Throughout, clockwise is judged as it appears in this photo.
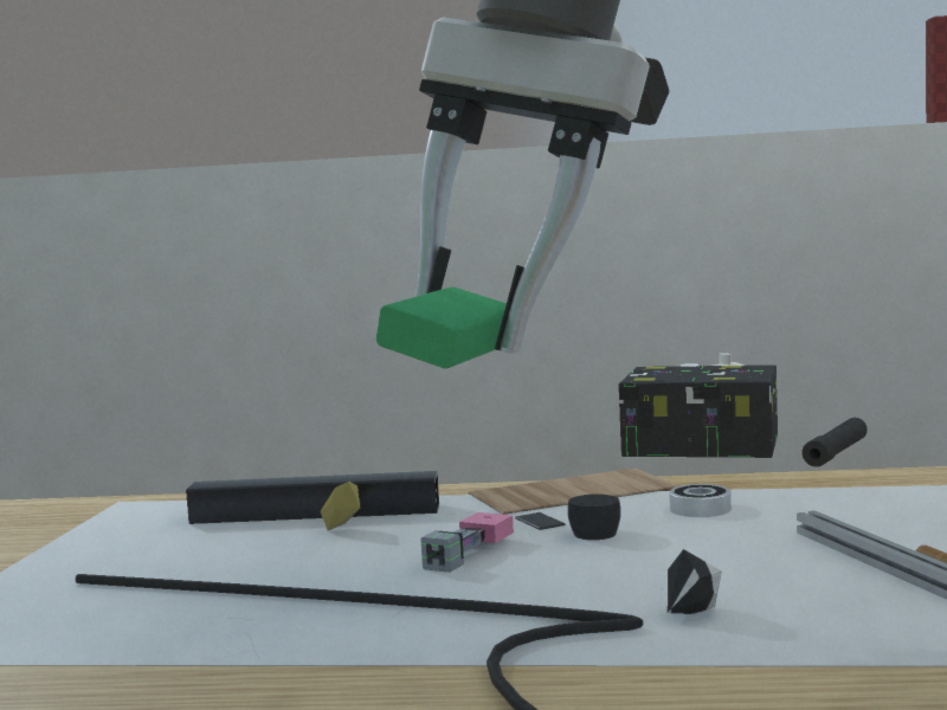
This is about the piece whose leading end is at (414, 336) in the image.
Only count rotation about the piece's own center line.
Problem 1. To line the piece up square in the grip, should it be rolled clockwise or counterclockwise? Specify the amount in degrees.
2.7° counterclockwise

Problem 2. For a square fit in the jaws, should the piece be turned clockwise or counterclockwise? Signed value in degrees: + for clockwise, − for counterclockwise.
-2.7
